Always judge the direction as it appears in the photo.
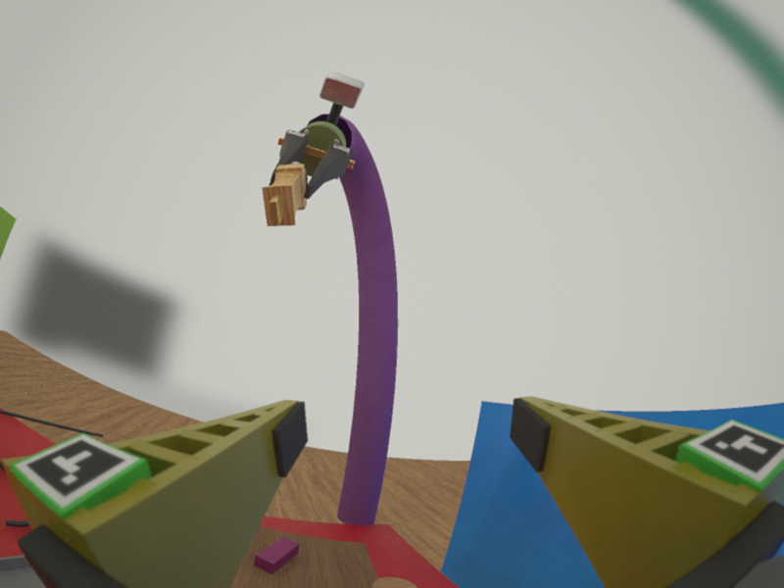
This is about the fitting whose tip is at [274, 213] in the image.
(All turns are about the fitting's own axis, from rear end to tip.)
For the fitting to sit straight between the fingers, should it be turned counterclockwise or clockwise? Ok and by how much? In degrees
21 deg clockwise
